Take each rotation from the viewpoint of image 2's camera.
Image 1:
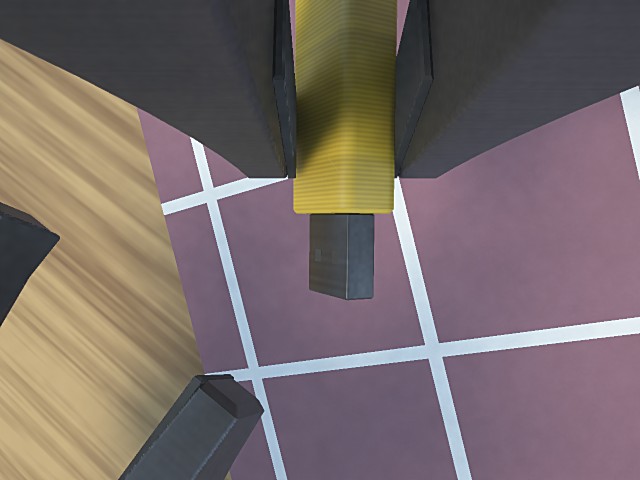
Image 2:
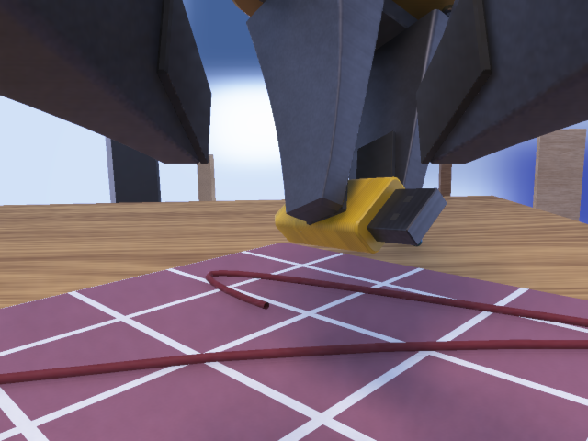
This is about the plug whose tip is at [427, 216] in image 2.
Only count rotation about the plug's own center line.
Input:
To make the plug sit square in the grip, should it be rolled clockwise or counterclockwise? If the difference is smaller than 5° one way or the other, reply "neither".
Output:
Counterclockwise
